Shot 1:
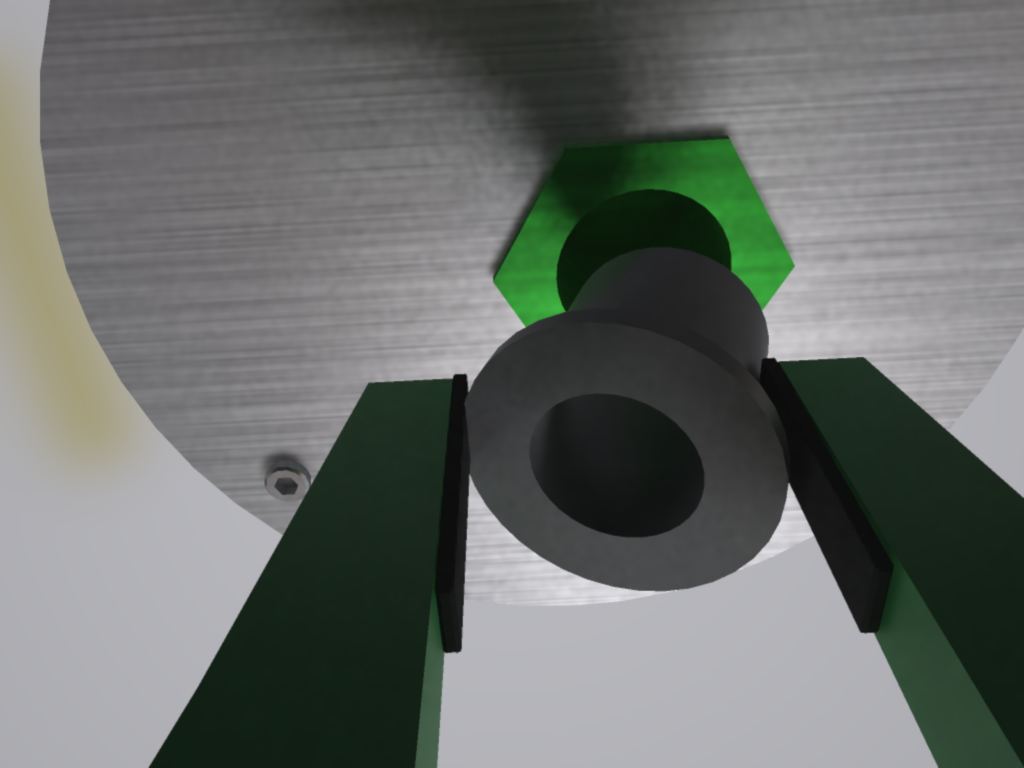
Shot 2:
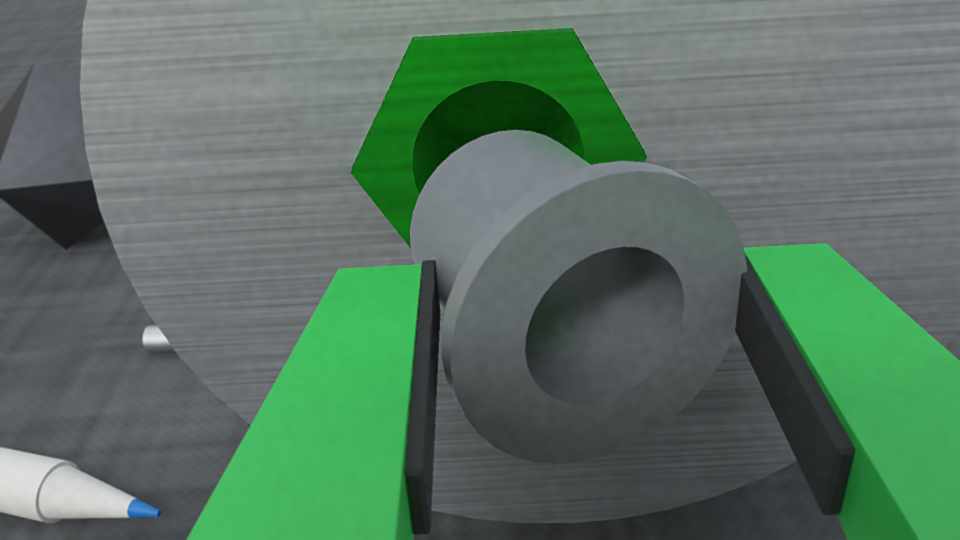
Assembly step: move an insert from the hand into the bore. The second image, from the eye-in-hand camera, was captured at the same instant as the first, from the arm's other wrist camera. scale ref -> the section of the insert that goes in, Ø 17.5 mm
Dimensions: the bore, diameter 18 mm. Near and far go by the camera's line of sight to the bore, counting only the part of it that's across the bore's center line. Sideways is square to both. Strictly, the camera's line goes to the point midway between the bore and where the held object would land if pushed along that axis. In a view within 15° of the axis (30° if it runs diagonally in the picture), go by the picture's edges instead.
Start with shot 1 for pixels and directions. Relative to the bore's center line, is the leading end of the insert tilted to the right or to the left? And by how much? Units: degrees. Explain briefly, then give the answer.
Leading end at x=666, y=338
10 mm back along its center line: x=641, y=399
If it were straight, that would be at x=688, y=399
The difference has a component of 43.6 px to the left
At about 12.79 px/mm, that's 43.6 / 12.79 = 3.4 mm
Its tail end leans asin(3.4 / 10) = 20° that way, so its leading end points to the right
So: 20° right
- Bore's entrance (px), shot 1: x=643, y=274
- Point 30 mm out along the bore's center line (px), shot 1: x=704, y=444
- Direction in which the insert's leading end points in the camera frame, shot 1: [0.34, -0.53, 0.78]
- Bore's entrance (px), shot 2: x=498, y=164
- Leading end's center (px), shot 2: x=503, y=224
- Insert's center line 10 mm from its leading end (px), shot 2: x=551, y=272
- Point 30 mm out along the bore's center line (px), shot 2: x=512, y=327
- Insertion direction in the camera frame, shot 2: [-0.01, -0.50, 0.86]
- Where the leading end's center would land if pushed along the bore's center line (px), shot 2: x=498, y=163
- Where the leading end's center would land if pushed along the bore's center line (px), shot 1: x=643, y=274
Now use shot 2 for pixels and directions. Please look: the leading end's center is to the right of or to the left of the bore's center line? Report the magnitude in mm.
0.0 mm
